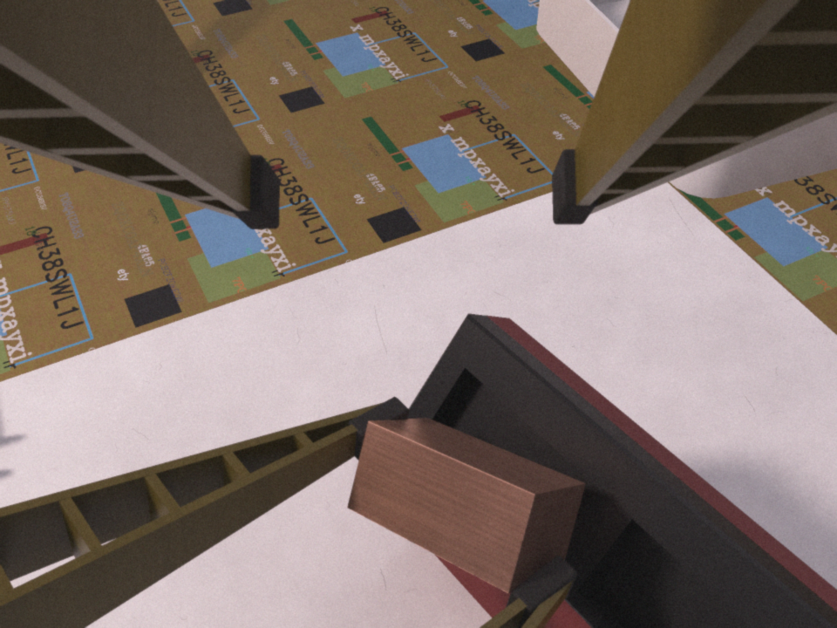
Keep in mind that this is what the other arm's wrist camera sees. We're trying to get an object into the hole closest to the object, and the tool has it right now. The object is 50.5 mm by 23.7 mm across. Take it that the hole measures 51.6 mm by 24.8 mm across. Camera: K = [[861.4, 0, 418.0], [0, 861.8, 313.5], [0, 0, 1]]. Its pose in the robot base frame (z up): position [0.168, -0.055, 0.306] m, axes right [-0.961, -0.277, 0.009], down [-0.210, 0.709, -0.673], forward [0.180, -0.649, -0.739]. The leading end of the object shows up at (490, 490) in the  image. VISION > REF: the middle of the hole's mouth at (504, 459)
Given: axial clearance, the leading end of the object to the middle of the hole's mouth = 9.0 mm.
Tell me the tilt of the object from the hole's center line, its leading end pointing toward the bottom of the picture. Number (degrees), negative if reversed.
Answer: 0
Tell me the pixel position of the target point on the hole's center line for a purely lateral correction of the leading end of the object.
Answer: (487, 462)
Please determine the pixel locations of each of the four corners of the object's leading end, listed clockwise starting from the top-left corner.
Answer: (427, 417), (586, 483), (561, 572), (407, 497)
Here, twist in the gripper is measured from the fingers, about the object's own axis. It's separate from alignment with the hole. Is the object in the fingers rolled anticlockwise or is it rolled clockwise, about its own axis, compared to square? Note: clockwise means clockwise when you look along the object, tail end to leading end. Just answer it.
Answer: Anticlockwise
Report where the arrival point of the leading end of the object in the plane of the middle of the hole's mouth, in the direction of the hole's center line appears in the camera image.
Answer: (507, 487)
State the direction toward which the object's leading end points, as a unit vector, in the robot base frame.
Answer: [-0.43, -0.64, -0.63]
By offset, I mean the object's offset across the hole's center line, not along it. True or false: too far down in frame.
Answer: True
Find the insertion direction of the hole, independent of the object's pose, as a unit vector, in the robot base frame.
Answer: [-0.43, -0.64, -0.63]
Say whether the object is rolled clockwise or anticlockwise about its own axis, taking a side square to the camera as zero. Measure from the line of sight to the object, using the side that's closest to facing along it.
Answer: Clockwise
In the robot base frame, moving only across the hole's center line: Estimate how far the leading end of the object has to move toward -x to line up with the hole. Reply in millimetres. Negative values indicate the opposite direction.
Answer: -2.6
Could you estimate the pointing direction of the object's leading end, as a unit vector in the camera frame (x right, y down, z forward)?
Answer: [0.59, 0.07, 0.81]
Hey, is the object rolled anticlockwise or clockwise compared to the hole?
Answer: Anticlockwise
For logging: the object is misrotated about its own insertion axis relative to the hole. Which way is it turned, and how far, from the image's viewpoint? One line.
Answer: counterclockwise 20 degrees
